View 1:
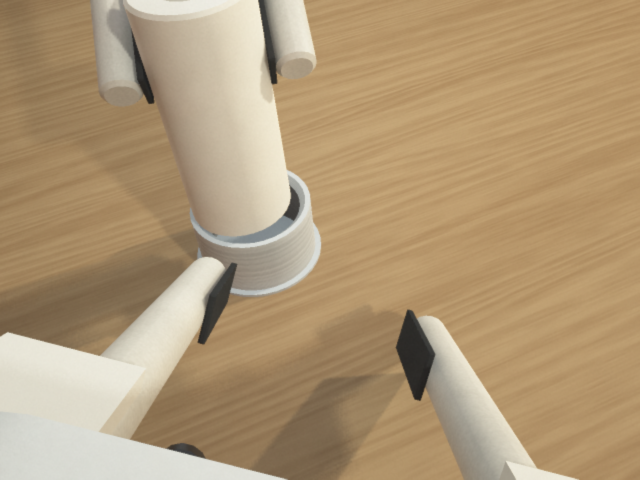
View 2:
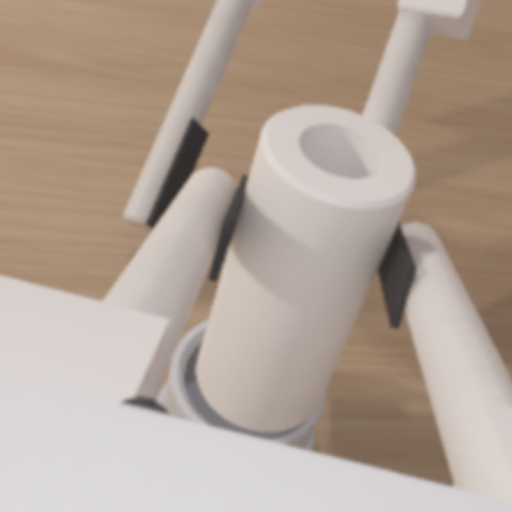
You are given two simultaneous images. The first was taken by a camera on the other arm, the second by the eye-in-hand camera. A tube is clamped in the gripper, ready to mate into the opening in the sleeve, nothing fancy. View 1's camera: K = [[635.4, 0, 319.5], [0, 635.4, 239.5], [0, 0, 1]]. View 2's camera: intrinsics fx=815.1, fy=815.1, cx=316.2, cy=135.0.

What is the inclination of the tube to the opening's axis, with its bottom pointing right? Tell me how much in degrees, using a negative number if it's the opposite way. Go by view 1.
1
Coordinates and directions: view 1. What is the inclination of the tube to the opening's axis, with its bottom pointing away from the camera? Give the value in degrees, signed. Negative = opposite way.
1
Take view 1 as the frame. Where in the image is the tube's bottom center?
(241, 200)
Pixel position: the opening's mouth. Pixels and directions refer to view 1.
(250, 203)
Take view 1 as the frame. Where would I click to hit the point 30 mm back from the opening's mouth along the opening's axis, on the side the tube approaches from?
(235, 132)
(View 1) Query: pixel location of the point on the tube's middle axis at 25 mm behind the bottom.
(226, 142)
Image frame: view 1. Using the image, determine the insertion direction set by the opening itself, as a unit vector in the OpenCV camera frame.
[0.08, 0.69, 0.72]
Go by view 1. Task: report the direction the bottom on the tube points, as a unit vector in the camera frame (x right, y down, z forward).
[0.09, 0.68, 0.73]
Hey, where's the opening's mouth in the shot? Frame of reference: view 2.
(249, 375)
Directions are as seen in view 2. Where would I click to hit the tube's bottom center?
(261, 374)
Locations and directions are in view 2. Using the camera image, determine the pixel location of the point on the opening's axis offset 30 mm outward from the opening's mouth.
(274, 299)
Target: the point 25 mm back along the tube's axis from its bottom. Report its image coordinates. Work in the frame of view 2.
(283, 311)
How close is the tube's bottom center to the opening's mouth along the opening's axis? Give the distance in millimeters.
2 mm
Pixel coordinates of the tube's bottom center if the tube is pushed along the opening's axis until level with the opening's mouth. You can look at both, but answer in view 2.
(259, 379)
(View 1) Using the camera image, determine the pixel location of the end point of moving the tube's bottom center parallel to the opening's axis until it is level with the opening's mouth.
(242, 204)
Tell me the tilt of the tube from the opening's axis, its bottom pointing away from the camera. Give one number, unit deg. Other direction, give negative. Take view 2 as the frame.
-1
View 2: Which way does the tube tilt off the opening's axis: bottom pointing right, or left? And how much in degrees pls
1° left
